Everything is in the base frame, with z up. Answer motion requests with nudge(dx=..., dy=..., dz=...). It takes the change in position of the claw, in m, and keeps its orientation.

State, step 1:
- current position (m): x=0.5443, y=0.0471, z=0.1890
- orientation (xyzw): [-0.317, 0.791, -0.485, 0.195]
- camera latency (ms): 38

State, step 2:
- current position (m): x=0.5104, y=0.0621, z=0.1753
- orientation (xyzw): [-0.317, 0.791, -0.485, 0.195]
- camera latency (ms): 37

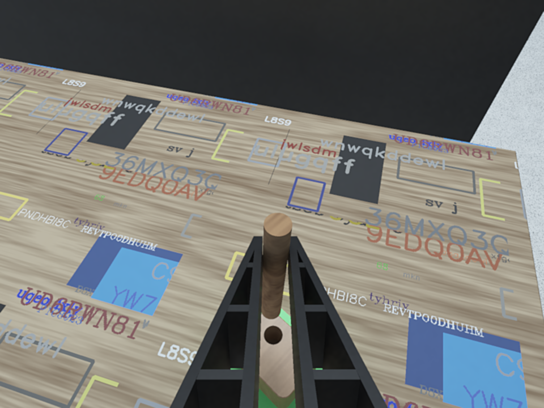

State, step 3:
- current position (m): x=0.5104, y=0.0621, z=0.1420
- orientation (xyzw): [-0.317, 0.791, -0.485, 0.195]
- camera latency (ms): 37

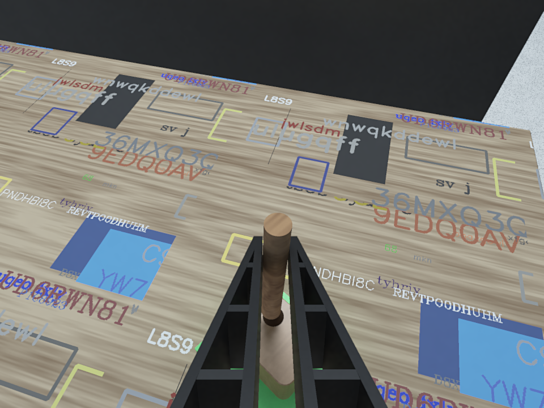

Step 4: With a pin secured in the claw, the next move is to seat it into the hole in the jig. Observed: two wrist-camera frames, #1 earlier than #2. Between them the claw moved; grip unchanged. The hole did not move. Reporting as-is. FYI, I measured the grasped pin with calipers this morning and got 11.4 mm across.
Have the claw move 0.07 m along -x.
nudge(dx=-0.0700, dy=0.0000, dz=0.0000)
